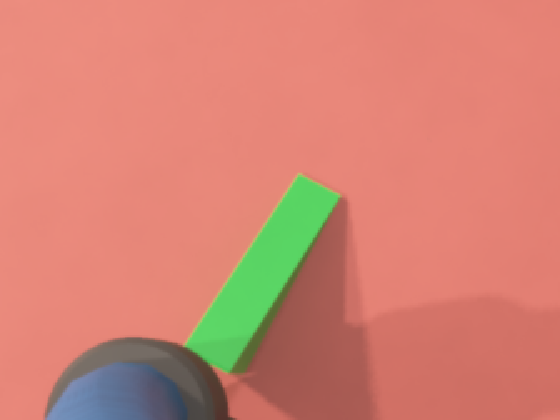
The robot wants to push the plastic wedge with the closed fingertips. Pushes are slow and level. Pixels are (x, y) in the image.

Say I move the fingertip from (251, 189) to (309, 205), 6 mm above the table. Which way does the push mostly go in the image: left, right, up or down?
right

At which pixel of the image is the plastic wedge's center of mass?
(253, 296)

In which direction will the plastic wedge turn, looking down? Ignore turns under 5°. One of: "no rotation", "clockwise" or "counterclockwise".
clockwise
